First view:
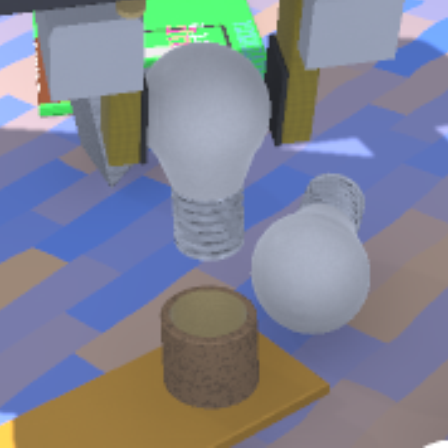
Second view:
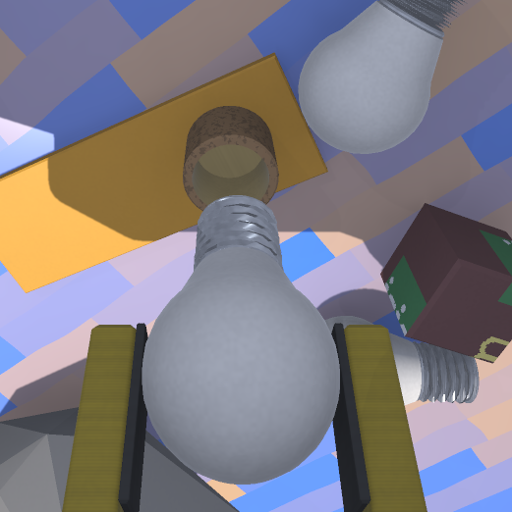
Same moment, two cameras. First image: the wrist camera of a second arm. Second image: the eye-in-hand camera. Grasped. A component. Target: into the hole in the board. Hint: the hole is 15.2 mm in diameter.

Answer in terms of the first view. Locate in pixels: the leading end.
(209, 240)
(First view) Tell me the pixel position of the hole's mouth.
(208, 313)
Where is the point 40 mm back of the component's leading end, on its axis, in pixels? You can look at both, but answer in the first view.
(201, 59)
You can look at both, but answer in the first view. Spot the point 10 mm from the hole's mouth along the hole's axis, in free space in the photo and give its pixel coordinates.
(206, 269)
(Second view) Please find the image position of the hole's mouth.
(230, 179)
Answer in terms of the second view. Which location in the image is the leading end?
(237, 226)
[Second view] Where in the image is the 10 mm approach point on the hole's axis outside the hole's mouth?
(231, 206)
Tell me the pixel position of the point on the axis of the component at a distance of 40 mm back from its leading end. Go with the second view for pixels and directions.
(242, 449)
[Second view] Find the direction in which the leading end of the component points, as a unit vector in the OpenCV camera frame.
[0.01, -0.47, 0.88]
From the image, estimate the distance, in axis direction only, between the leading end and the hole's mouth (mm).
16.3 mm
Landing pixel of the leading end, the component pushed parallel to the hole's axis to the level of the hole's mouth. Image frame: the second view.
(234, 179)
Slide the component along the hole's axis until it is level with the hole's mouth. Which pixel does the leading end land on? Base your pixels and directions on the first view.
(212, 312)
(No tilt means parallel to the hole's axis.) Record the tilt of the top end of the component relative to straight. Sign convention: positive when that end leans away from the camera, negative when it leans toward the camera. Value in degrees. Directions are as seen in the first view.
-3°
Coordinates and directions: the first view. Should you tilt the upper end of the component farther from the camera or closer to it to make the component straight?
farther
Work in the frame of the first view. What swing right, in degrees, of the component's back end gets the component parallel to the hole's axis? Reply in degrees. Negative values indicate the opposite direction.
0
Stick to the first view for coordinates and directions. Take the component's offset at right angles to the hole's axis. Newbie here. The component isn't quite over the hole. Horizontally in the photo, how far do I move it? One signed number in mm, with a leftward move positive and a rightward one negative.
+0.8 mm
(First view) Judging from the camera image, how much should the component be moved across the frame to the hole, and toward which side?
0.8 mm toward the left
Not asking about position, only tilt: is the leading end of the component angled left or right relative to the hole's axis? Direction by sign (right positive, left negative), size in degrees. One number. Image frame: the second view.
+1
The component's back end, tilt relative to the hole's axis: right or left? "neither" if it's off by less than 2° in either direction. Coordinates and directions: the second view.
neither
